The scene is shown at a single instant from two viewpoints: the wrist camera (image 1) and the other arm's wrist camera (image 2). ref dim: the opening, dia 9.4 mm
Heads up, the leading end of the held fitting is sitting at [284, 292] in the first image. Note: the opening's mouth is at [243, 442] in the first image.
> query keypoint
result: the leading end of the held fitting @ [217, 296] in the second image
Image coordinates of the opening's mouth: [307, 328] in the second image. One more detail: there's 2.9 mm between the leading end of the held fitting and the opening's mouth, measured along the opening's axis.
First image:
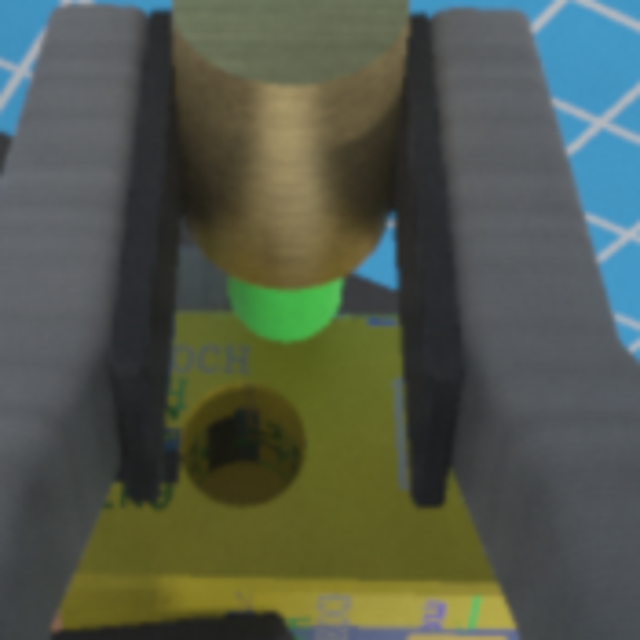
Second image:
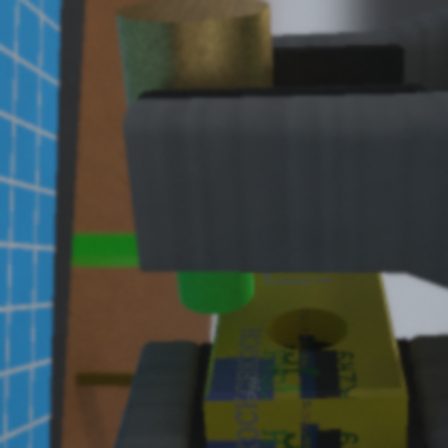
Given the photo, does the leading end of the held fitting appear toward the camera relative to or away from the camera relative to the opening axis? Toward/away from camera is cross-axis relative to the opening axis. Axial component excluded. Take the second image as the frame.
Away
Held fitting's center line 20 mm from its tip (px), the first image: [287, 126]
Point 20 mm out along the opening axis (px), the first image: [240, 285]
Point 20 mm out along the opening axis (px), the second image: [304, 165]
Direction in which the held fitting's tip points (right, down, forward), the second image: [0.03, 0.91, 0.42]
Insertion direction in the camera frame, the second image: [0.02, 0.91, 0.42]
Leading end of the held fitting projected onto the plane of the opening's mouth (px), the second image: [218, 317]
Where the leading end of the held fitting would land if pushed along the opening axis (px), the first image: [284, 313]
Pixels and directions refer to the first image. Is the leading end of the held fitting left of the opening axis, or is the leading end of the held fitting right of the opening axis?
Right
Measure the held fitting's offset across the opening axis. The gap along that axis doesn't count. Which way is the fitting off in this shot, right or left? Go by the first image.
It's off to the right.
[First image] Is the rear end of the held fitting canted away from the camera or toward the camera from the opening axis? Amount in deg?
0°
